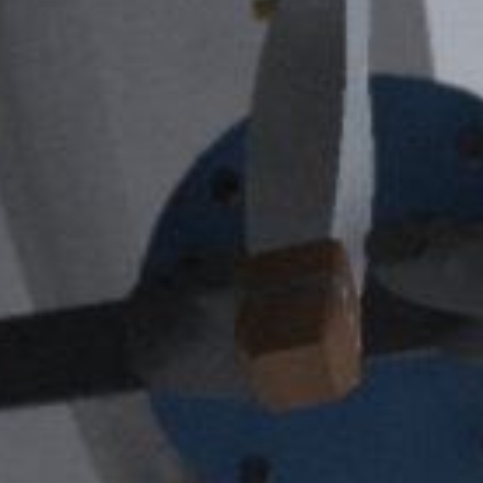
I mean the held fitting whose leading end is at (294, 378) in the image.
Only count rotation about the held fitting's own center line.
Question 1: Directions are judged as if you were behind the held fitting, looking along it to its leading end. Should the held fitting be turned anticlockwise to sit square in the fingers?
Yes
